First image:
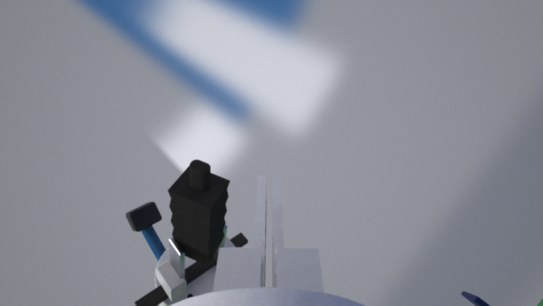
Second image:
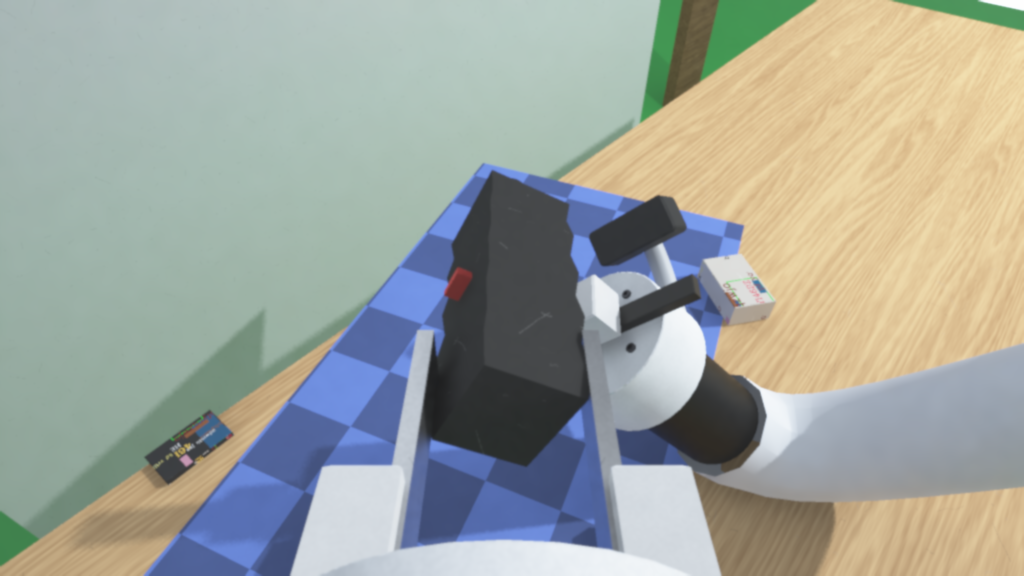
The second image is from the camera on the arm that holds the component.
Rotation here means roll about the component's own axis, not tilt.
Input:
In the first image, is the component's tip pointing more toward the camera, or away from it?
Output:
Toward

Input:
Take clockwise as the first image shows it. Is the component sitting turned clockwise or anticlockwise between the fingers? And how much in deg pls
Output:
Anticlockwise, 26.8°

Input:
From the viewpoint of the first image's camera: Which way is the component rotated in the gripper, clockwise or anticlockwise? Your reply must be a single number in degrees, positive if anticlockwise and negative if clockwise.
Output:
+26.8

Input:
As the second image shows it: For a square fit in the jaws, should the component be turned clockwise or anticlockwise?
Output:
Anticlockwise
